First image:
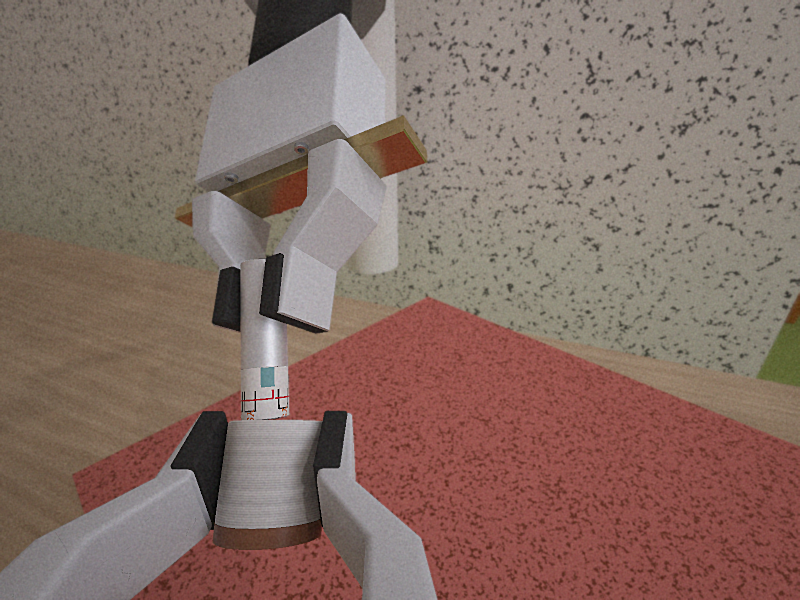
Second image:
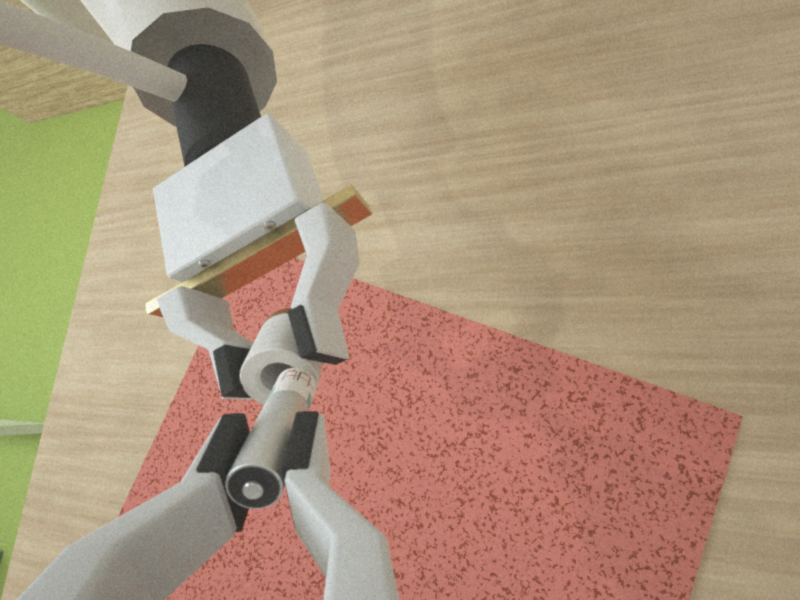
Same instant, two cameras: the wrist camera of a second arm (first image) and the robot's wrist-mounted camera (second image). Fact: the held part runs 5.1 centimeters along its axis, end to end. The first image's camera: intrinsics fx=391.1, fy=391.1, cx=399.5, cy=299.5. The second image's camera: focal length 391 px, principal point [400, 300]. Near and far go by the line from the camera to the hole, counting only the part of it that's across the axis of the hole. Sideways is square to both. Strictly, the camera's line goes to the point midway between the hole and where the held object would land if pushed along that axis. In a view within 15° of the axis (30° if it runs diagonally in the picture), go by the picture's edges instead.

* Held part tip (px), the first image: [265, 418]
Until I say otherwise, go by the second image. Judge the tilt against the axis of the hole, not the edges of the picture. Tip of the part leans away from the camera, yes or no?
Yes
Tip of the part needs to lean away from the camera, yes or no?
No
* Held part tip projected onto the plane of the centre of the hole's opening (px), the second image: [297, 382]
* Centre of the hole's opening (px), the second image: [279, 380]
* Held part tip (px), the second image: [296, 384]
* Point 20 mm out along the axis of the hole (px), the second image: [265, 420]
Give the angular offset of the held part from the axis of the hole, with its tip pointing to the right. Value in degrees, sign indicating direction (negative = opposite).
3.9
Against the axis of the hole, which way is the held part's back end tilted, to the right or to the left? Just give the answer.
Left
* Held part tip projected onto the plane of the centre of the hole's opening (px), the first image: [265, 422]
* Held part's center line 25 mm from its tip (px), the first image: [264, 338]
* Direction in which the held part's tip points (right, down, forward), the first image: [0.08, 0.98, -0.18]
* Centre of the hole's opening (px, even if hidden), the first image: [279, 421]
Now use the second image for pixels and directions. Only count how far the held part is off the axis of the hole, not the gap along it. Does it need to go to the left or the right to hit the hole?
left
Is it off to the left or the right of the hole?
right
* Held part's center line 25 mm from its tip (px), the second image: [279, 426]
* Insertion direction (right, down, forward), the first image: [0.01, 0.94, -0.34]
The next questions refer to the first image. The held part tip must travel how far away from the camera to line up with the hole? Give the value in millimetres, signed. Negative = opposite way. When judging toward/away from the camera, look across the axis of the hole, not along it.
-5.3
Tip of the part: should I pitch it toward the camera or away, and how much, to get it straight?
Toward, 7.3°
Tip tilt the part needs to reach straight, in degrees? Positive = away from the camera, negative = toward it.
-7.3°
